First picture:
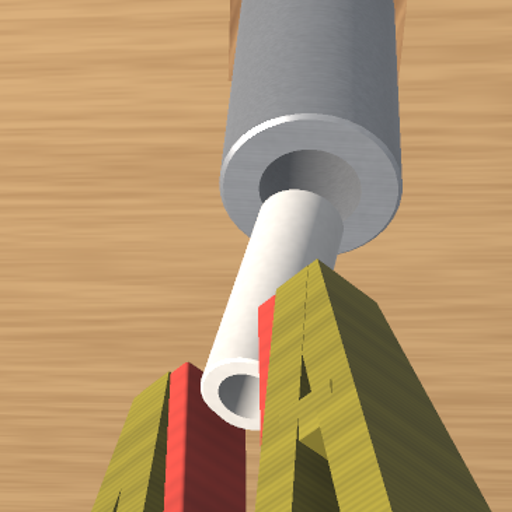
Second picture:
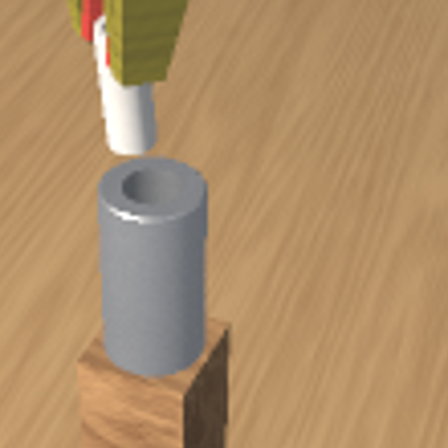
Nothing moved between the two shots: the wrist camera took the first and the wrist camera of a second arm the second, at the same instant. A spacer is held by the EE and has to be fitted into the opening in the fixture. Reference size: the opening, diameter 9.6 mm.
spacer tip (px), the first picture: x=300, y=224
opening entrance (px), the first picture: x=310, y=190
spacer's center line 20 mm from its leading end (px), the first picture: x=252, y=382
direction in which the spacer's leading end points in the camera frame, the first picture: [0.26, -0.56, 0.79]
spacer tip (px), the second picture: x=132, y=138
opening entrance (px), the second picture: x=152, y=186
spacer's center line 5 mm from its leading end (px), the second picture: x=129, y=114
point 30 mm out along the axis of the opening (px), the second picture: x=150, y=17
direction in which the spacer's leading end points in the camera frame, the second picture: [0.05, 0.75, 0.66]
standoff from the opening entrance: 0.0086 m
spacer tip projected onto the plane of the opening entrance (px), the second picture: x=133, y=184
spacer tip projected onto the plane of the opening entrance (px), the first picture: x=303, y=165
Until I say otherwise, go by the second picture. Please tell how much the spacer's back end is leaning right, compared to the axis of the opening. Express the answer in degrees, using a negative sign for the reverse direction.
-4
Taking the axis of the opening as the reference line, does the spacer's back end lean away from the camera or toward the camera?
toward
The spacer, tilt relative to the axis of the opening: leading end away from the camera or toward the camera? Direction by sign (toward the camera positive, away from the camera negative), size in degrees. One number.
-8
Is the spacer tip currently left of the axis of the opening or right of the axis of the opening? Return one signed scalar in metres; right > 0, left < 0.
-0.0029
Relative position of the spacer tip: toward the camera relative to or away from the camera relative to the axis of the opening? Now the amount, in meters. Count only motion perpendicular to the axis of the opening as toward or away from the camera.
away, 0.0006 m
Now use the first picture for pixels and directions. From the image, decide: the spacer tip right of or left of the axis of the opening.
left
